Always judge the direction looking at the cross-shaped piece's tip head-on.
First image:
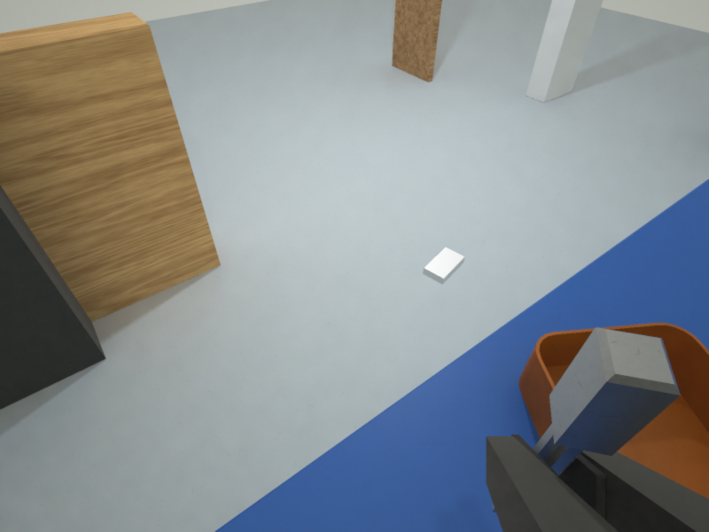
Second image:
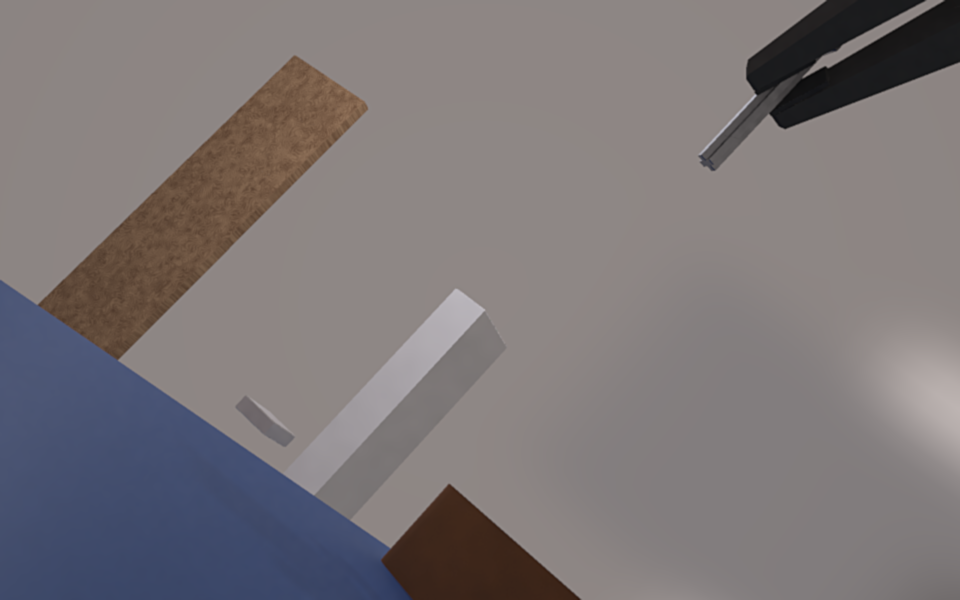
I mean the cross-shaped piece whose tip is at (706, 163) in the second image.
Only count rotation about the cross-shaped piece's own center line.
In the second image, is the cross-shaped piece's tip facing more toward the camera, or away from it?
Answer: Toward
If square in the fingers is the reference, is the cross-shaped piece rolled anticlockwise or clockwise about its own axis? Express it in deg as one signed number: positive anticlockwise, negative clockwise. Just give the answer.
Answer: 12
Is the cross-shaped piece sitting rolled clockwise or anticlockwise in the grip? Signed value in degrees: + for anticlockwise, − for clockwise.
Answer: 12
